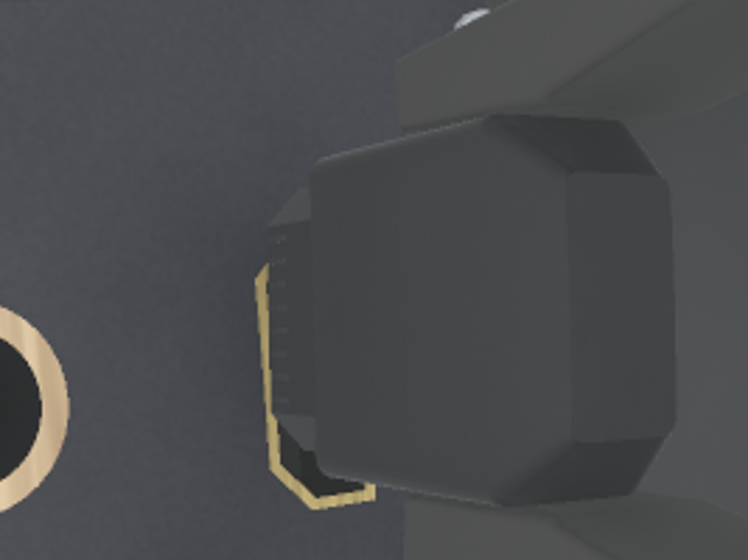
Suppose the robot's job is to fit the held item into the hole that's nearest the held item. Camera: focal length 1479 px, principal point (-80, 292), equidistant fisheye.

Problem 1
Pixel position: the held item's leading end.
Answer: (309, 319)

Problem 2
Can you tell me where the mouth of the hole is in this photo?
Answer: (315, 368)

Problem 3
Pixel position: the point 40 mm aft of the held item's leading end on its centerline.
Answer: (581, 308)

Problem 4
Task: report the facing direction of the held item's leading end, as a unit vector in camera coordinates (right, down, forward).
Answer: [-0.21, 0.03, 0.98]

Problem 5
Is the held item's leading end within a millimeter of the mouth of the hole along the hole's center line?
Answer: no

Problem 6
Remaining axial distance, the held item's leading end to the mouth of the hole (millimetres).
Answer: 2.8 mm

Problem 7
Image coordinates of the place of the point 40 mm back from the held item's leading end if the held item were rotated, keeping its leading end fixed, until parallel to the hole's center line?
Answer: (584, 316)

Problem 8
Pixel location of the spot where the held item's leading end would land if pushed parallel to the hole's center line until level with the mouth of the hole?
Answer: (295, 319)

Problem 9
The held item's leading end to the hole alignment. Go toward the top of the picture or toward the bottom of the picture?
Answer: down

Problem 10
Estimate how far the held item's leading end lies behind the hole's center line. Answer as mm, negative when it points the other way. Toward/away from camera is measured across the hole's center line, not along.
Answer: -2.3

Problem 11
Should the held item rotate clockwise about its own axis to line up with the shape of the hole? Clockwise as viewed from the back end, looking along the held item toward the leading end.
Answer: no
